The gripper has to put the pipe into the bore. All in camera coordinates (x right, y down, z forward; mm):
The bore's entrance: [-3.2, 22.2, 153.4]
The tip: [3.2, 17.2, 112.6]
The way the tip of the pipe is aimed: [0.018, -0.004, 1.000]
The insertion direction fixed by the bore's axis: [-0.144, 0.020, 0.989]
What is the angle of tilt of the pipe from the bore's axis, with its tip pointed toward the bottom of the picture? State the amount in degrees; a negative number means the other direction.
-1

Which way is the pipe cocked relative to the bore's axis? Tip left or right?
right

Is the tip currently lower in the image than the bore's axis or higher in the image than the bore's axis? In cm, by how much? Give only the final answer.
higher, 0.42 cm

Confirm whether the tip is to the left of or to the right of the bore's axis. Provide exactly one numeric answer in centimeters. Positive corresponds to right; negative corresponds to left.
0.05
